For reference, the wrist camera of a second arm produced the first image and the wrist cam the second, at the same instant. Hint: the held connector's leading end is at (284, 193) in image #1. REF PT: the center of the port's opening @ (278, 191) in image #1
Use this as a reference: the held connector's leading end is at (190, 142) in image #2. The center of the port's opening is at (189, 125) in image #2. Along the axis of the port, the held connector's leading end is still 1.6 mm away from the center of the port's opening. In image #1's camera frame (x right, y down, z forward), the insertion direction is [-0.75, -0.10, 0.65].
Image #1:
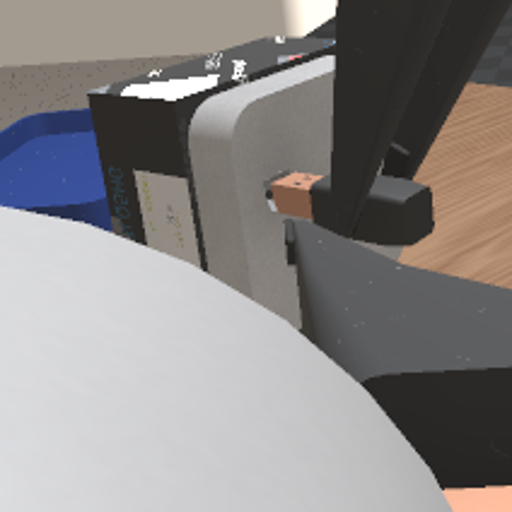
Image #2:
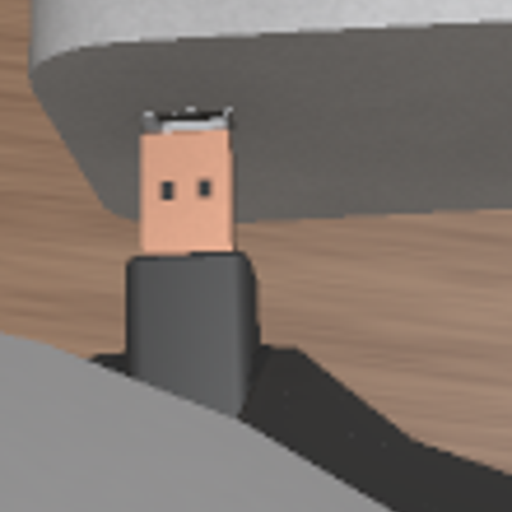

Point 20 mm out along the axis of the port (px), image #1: (351, 203)
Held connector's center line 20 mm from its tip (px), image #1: (357, 205)
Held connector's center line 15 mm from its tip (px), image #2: (193, 299)
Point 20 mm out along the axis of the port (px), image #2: (193, 335)
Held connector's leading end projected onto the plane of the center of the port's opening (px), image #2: (189, 125)
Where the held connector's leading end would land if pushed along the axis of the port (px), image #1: (279, 192)

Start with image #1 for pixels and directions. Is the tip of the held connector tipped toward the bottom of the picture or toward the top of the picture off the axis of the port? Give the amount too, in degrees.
0.1° up
